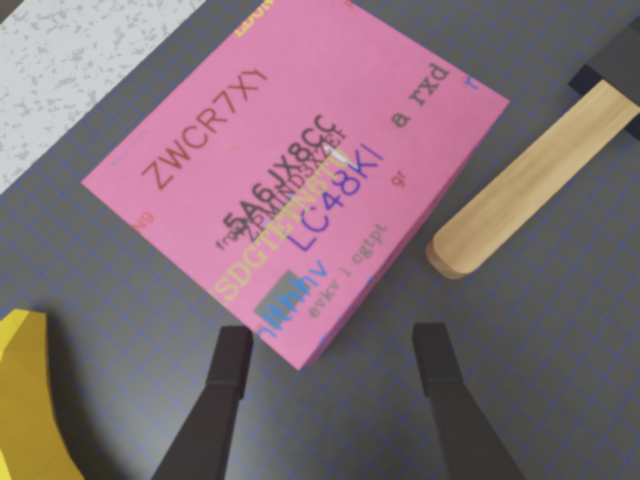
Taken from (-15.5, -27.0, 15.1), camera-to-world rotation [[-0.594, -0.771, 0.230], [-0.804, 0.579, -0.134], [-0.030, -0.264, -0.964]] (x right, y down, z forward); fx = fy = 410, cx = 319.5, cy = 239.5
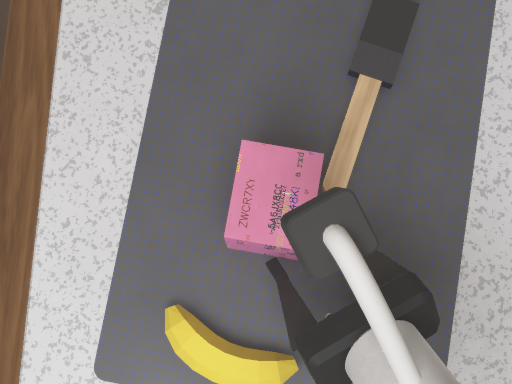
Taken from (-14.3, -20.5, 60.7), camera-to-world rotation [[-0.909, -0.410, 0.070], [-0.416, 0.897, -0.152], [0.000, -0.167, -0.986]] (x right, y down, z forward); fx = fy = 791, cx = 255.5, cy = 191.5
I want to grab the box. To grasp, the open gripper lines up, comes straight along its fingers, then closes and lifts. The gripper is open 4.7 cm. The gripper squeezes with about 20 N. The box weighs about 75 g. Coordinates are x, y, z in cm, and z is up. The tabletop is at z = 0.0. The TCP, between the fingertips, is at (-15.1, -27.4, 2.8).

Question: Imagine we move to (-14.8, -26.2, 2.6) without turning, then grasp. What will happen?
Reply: It slips out as the fingers close.

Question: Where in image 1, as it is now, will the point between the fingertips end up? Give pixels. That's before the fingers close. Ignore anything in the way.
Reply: (296, 347)

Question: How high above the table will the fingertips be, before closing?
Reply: 2.6 cm
